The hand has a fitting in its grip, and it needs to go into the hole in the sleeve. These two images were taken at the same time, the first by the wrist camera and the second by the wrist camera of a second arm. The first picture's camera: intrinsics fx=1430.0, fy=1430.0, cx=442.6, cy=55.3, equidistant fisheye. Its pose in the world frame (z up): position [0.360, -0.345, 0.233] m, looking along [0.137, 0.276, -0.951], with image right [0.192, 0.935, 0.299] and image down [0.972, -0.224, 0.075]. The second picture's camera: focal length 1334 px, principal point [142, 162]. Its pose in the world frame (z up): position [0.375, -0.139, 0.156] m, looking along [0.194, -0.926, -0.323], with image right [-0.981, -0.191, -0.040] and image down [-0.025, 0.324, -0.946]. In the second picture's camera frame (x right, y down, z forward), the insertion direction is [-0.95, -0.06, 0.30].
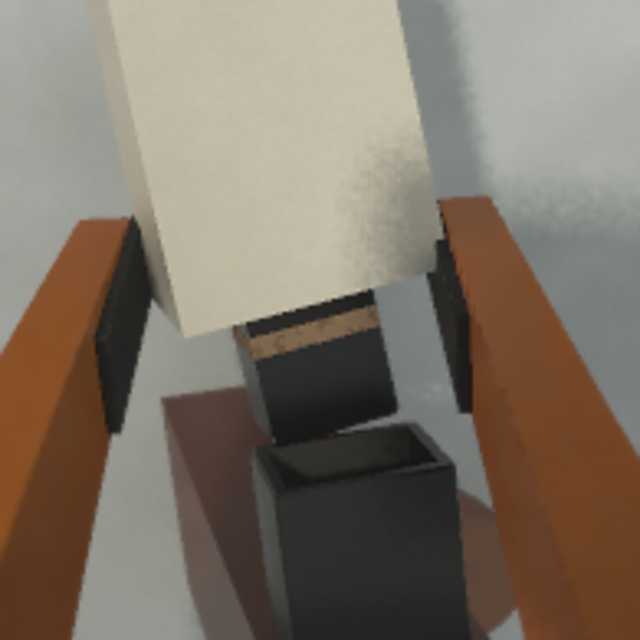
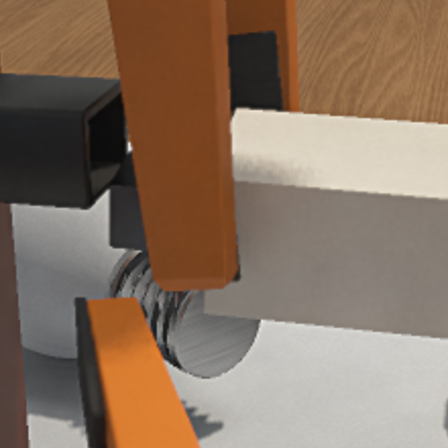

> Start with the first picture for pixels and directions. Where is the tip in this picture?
[326, 420]

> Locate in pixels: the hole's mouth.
[349, 455]

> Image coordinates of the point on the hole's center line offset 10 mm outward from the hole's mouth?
[340, 366]

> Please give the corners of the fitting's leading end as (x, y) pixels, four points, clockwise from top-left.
[259, 425], [370, 393], [396, 413], [278, 448]

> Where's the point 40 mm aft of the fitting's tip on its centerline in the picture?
[247, 64]

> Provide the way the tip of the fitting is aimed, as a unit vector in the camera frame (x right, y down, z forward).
[0.20, 0.98, 0.08]

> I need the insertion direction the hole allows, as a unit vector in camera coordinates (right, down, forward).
[0.08, 0.99, 0.10]

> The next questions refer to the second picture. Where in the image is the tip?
[118, 197]

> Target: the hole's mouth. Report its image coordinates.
[108, 142]

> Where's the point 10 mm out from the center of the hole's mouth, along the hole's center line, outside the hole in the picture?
[172, 146]

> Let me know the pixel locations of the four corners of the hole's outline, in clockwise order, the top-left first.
[87, 119], [123, 89], [126, 163], [92, 198]

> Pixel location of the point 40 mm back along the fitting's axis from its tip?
[387, 221]

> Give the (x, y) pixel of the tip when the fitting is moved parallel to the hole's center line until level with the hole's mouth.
[111, 196]

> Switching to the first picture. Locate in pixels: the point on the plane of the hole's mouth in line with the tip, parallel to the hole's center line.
[327, 429]

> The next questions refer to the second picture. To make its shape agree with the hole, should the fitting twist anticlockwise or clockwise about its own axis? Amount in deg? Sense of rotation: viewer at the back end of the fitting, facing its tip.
Clockwise, 3°

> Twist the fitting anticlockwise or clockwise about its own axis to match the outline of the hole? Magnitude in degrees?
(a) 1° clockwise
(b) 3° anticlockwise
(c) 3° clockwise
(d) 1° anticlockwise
c

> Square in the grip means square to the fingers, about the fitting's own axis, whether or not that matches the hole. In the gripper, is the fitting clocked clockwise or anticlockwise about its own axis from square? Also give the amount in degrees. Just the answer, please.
Anticlockwise, 15°

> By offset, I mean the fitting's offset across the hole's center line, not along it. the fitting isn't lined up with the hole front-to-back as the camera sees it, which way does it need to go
forward, toward the camera

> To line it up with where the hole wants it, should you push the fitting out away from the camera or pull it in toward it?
Pull in

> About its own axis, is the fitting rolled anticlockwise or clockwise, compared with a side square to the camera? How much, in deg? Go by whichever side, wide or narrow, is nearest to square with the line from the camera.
Anticlockwise, 24°

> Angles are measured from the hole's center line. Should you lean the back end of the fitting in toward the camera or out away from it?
toward

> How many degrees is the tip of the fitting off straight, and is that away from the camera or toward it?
7°, toward the camera

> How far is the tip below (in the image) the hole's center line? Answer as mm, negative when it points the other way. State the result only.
+8

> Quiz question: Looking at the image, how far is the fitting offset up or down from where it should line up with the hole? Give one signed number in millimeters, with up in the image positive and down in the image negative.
-8 mm
